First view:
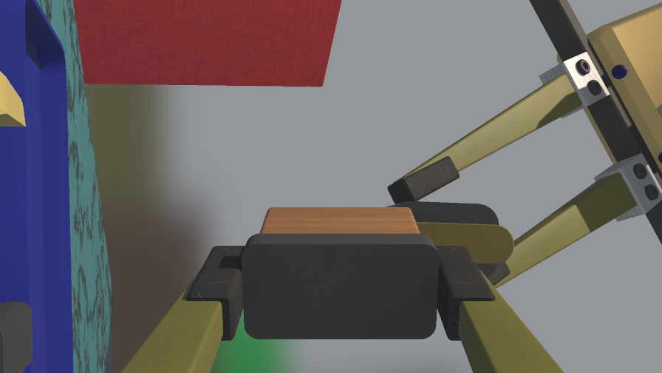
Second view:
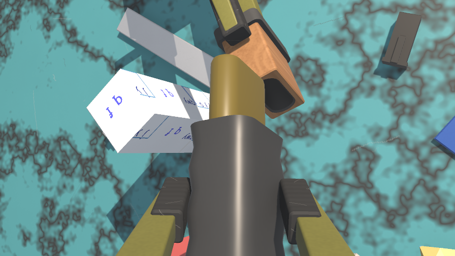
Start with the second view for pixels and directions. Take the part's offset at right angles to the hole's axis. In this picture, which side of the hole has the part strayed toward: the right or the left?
It has strayed toward the left.

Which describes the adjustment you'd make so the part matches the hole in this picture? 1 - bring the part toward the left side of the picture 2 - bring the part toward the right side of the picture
2

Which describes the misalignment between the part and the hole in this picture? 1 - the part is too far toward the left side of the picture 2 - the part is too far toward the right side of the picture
1

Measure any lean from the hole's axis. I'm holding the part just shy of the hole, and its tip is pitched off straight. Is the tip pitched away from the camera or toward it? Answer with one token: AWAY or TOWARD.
TOWARD

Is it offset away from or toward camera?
Toward

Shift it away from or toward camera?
Away

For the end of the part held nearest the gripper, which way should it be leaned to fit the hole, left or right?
right

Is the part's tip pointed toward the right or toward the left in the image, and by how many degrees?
Toward the right, 18°

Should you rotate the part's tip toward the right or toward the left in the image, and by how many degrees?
Toward the left, 18°

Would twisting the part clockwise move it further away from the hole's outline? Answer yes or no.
No

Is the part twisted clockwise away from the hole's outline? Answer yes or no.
No

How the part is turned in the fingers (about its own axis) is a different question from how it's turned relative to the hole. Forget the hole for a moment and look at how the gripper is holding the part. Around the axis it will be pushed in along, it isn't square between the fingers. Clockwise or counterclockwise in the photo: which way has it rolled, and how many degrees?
counterclockwise, 29 degrees

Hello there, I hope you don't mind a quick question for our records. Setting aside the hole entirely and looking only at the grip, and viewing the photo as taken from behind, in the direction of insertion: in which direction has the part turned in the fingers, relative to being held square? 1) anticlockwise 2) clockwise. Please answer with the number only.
1

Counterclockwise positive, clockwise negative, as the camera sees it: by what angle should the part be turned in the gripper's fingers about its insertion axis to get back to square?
-29°
